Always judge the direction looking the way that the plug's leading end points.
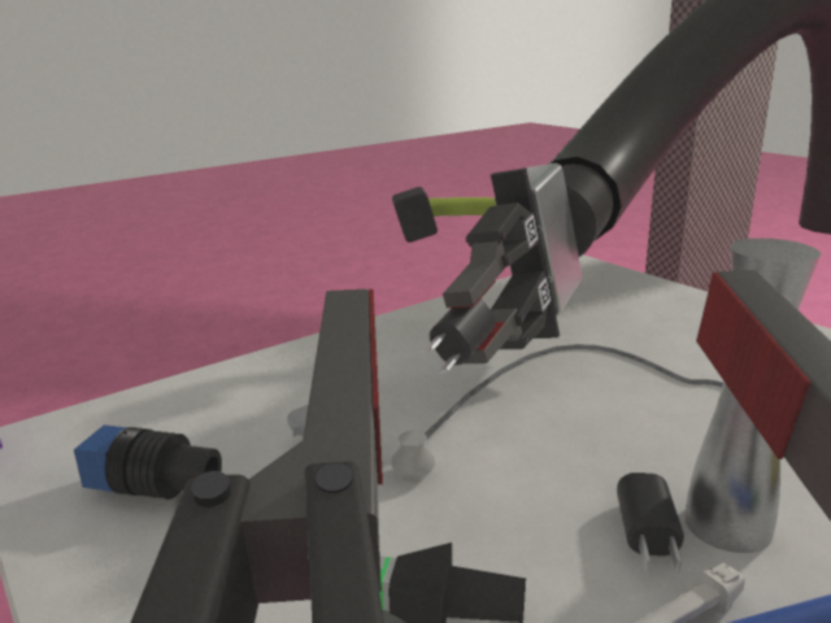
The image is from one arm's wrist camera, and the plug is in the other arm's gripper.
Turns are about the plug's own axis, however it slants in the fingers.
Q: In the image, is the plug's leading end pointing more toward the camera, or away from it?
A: toward
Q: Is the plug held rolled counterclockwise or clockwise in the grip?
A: clockwise
